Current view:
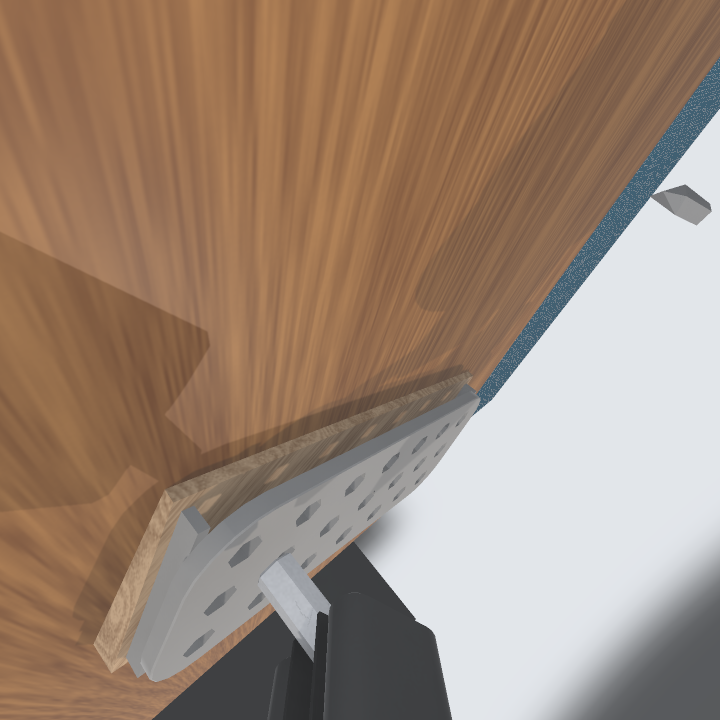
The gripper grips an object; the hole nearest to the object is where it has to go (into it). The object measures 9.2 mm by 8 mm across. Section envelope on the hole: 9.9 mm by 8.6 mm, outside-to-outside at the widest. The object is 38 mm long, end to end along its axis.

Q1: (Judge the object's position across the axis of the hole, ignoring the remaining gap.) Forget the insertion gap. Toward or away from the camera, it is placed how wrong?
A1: Too much toward the camera
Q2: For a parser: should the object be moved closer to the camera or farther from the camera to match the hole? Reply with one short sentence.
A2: It should be moved farther from the camera.
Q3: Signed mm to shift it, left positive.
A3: 2.3 mm
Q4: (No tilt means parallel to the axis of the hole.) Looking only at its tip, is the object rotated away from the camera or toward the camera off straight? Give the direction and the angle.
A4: Toward the camera, 3°
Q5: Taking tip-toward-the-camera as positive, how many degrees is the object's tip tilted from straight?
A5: 3 degrees
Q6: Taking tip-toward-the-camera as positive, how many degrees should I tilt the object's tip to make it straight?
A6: -3 degrees
